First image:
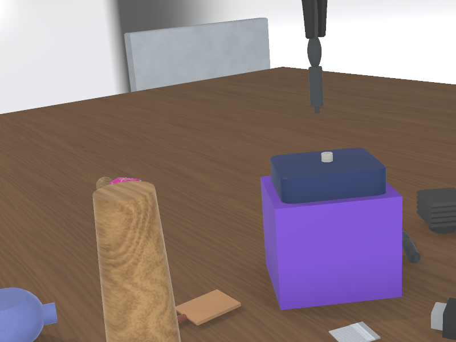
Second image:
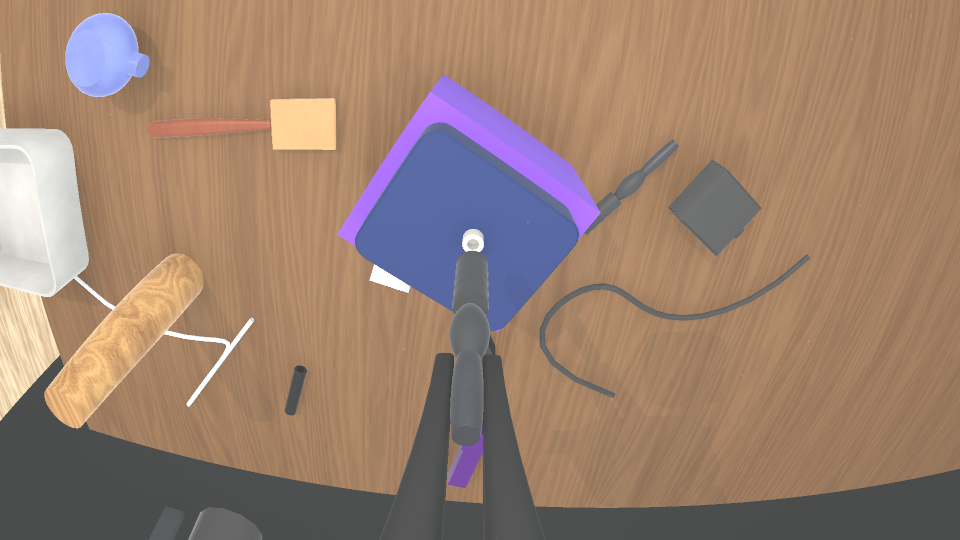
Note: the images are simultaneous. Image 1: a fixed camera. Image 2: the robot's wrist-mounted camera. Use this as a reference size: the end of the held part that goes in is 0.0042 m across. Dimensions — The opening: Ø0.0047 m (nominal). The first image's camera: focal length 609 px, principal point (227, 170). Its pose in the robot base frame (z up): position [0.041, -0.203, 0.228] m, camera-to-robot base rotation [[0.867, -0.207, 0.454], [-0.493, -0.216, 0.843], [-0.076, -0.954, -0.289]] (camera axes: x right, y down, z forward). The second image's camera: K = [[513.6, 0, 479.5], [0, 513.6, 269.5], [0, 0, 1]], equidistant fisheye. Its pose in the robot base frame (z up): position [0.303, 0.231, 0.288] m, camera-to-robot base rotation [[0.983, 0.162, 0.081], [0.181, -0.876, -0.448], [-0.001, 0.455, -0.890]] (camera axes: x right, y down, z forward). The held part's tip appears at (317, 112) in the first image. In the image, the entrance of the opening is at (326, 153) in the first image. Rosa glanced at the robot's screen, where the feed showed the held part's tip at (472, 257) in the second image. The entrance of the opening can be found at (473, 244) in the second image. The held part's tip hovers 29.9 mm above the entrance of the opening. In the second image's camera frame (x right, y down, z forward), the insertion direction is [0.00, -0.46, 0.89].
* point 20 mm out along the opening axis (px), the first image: (326, 127)
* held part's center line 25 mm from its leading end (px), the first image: (315, 79)
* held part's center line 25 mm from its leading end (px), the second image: (471, 294)
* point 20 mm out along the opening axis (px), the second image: (472, 267)
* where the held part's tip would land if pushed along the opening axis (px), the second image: (473, 224)
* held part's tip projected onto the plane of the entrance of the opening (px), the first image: (318, 151)
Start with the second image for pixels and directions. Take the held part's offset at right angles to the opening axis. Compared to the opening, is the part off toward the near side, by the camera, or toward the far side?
Toward the near side, 8.6 mm.
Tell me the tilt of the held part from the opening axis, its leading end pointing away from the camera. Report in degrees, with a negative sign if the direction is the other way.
1
